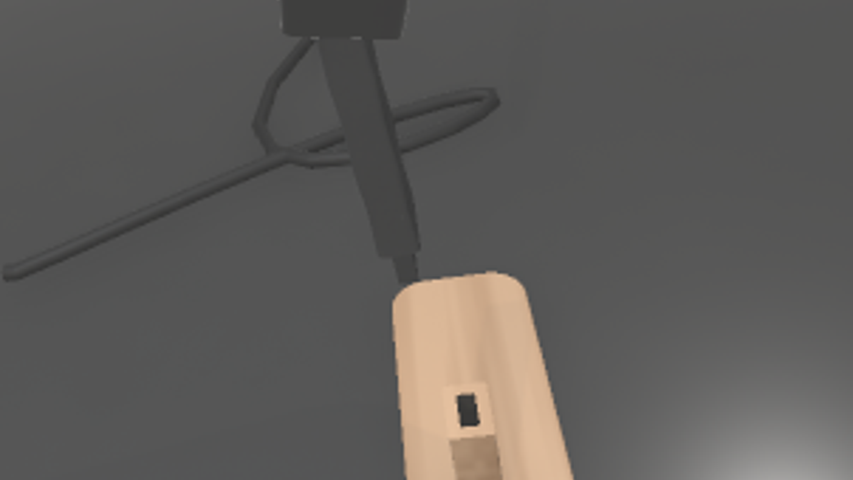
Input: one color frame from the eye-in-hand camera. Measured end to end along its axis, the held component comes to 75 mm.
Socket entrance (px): (467,409)
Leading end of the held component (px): (407,267)
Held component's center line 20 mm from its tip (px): (378,163)
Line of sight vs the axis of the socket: 43°
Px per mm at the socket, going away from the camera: 5.3
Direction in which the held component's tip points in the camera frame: [0.26, 0.79, 0.55]
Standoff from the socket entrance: 28 mm
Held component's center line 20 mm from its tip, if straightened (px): (384,147)
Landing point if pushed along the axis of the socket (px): (435,412)
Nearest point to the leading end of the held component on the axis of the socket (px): (441,263)
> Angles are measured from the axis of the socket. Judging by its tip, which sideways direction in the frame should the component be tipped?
Left
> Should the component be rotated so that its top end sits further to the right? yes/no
yes
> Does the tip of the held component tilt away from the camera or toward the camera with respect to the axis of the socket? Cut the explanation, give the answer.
Away
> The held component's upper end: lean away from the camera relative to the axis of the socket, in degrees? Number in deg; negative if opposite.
-9
